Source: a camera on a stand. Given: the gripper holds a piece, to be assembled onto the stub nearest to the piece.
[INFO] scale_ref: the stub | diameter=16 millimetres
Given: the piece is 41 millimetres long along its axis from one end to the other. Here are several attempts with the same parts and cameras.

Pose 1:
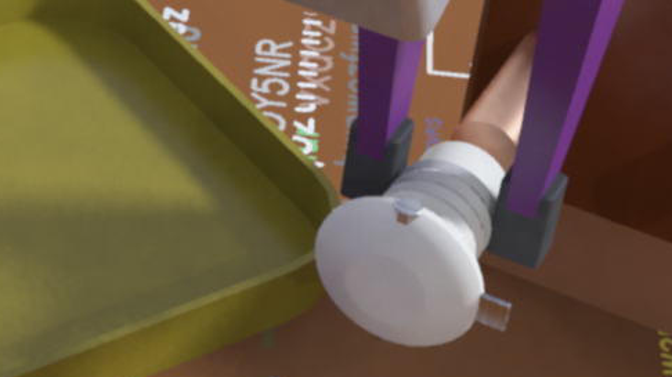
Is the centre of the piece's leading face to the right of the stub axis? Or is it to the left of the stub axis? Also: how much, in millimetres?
0 mm

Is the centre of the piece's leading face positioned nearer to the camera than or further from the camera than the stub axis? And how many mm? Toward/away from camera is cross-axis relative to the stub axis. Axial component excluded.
0 mm

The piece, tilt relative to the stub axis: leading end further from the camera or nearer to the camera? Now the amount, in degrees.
0°
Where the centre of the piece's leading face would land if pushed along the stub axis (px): [484, 152]
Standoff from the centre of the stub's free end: 12 mm

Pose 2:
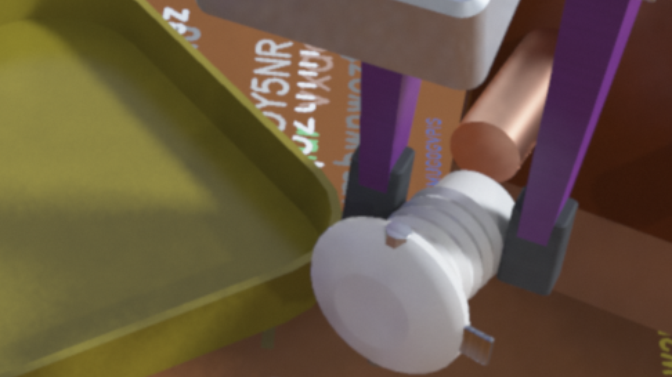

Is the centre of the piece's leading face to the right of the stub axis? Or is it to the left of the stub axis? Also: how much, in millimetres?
6 mm right

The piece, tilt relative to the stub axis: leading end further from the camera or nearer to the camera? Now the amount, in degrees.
3° nearer
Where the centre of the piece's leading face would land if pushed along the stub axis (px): [510, 166]
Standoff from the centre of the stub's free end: 18 mm

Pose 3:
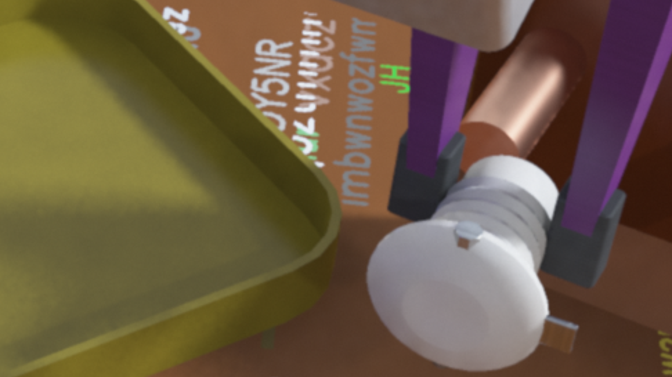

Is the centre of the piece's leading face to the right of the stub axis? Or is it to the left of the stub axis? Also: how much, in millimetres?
10 mm right

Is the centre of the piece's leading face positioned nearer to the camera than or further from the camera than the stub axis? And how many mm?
9 mm nearer
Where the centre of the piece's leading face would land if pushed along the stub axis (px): [542, 149]
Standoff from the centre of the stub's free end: 18 mm

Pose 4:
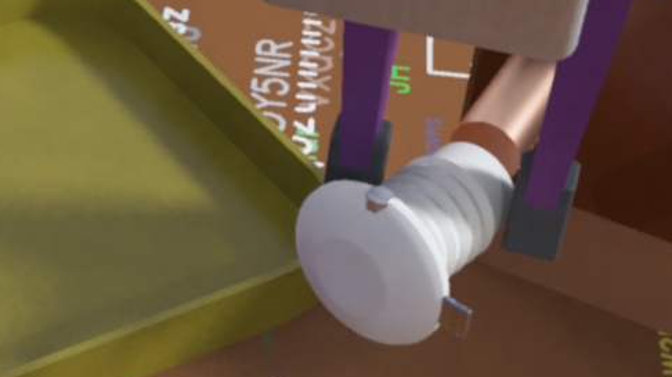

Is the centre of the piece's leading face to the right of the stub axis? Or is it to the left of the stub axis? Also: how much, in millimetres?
2 mm right

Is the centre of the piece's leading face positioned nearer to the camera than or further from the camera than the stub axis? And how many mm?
10 mm nearer

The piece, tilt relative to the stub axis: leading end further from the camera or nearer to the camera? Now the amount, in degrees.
4° nearer
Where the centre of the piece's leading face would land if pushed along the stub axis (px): [515, 128]
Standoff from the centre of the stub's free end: 23 mm

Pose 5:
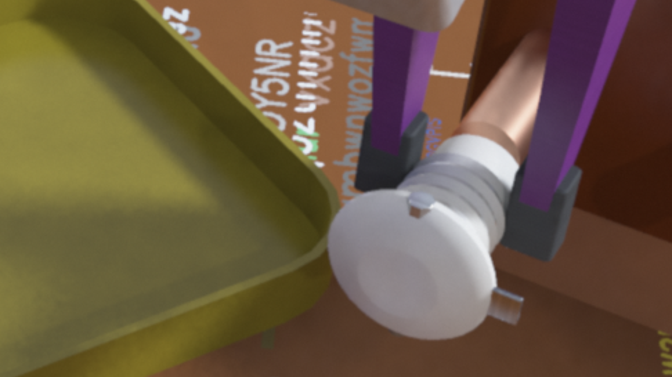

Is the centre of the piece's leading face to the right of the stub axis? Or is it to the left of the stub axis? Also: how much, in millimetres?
2 mm right

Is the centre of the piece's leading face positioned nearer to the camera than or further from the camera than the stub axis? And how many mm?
2 mm nearer

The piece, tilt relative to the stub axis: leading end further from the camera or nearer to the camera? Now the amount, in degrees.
1° nearer
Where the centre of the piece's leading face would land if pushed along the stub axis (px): [494, 151]
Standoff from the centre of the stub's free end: 9 mm

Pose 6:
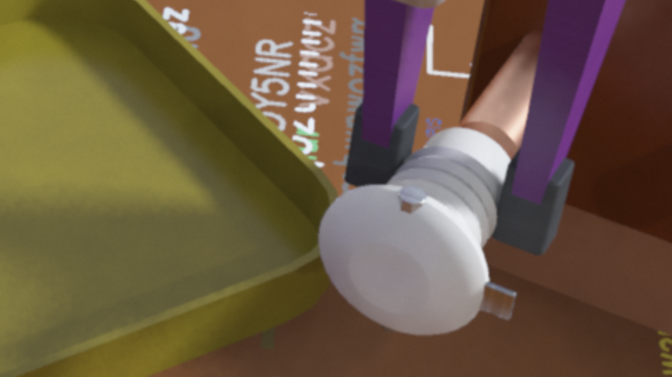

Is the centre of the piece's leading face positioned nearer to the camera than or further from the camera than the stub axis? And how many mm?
4 mm nearer

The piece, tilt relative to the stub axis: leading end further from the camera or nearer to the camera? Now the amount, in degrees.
1° nearer
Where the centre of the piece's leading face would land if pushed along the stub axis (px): [491, 137]
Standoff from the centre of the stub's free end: 12 mm

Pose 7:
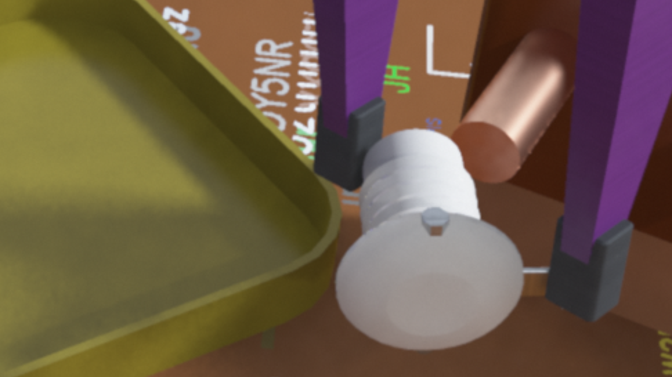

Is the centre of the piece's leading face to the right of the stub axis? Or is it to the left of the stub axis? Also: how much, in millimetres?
11 mm left

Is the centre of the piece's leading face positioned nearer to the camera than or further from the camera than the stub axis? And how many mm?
7 mm nearer
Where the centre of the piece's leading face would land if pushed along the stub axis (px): [458, 104]
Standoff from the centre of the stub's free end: 25 mm

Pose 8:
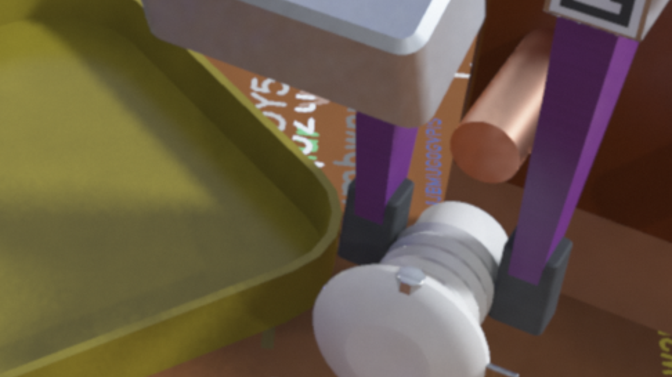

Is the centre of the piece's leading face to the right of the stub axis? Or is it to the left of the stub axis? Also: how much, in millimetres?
7 mm right
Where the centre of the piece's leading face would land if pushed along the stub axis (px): [514, 167]
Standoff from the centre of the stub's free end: 29 mm
